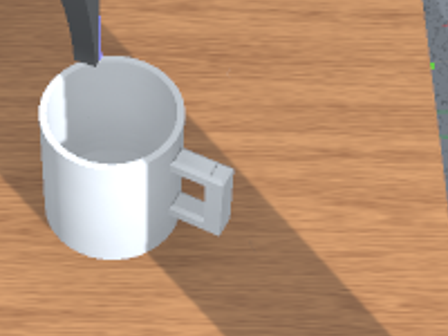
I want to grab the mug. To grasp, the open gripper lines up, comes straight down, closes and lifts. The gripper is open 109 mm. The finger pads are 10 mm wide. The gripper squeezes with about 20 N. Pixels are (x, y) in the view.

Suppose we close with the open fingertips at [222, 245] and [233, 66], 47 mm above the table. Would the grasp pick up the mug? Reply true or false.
true
